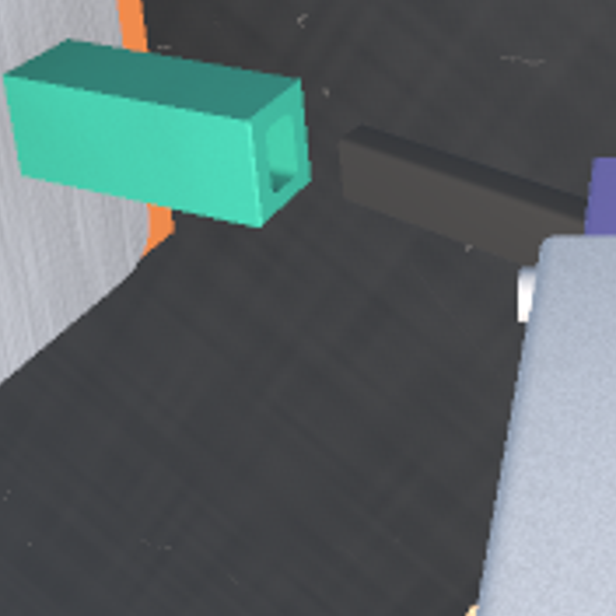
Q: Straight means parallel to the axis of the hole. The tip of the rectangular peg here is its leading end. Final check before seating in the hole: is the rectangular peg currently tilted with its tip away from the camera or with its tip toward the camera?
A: It is tilted with its tip 10° away from the camera.
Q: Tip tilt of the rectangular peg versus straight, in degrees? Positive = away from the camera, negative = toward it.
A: +10°
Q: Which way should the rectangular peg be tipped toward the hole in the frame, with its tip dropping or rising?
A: dropping
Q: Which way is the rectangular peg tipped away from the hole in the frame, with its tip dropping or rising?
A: rising
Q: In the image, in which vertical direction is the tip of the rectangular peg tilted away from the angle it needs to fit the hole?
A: Up
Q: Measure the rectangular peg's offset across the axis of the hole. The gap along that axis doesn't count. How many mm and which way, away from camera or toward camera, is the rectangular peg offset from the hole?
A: 4.0 mm toward the camera.
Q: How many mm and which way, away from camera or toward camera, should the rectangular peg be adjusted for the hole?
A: 4.0 mm away from the camera.
